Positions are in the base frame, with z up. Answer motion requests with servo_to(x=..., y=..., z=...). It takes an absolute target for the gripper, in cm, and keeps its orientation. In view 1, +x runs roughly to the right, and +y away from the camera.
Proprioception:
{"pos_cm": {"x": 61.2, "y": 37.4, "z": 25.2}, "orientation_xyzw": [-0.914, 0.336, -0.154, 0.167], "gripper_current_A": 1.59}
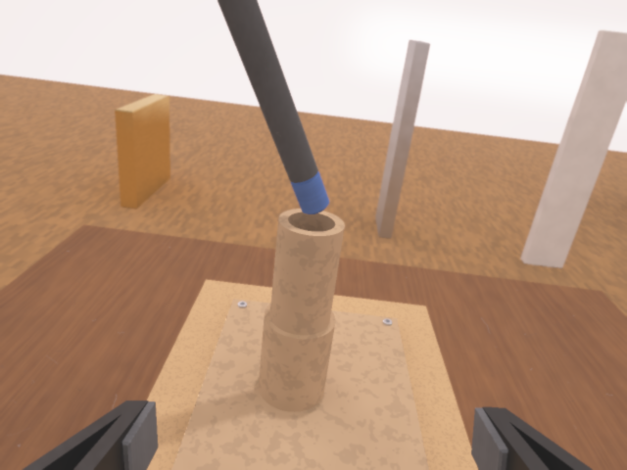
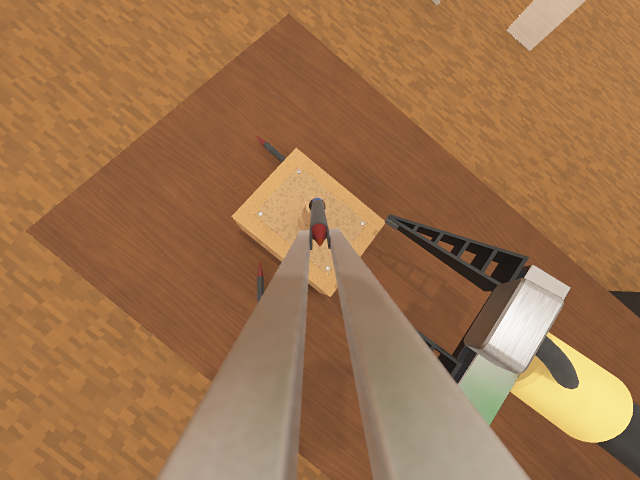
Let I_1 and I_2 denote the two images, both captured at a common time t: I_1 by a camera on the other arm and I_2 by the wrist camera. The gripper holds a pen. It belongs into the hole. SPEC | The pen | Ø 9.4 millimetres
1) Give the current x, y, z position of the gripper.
{"x": 61.2, "y": 37.4, "z": 25.2}
